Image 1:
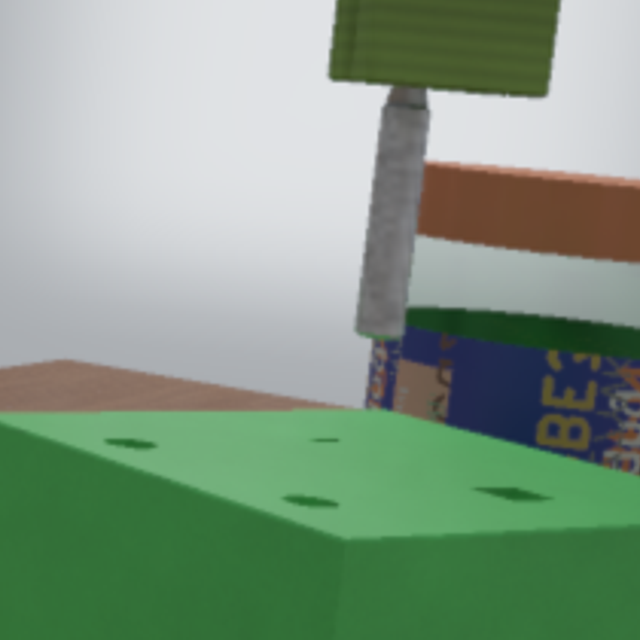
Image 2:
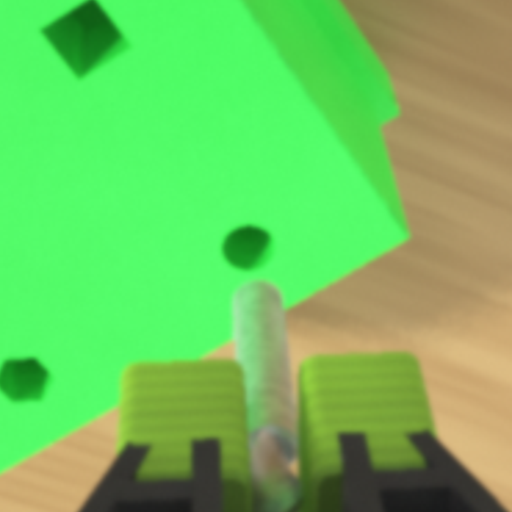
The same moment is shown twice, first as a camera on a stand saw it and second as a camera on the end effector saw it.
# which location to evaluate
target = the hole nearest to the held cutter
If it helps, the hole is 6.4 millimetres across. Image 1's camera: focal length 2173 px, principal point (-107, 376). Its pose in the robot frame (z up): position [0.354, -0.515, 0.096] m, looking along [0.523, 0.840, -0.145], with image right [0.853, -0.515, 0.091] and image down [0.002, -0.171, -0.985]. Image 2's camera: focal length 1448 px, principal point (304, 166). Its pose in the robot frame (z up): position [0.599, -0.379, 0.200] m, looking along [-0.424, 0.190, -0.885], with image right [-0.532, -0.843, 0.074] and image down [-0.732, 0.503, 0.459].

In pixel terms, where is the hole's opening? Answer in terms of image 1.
(310, 501)
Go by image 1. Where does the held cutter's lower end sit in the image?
(377, 337)
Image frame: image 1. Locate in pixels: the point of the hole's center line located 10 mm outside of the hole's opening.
(321, 414)
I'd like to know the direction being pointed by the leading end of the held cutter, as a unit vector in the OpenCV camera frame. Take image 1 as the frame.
[-0.09, 0.99, 0.14]
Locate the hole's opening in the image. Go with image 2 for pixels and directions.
(248, 248)
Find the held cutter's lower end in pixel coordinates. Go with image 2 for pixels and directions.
(257, 298)
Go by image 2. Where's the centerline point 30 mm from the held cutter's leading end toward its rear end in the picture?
(273, 482)
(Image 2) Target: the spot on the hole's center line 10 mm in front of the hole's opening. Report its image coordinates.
(251, 292)
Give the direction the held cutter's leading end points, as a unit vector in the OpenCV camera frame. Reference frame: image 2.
[-0.07, -0.46, 0.89]
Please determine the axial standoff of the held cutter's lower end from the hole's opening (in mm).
19.3 mm
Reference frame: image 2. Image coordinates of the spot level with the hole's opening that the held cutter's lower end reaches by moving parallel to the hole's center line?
(250, 210)
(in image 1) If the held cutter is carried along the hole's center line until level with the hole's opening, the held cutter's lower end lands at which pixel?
(356, 506)
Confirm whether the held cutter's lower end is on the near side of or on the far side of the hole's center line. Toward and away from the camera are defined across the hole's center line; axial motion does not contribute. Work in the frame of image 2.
near side
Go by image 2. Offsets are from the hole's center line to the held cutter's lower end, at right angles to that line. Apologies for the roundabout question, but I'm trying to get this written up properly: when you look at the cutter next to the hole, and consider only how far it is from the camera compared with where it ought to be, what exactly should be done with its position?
Move it farther from the camera
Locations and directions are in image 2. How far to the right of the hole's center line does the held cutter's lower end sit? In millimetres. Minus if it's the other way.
0.6
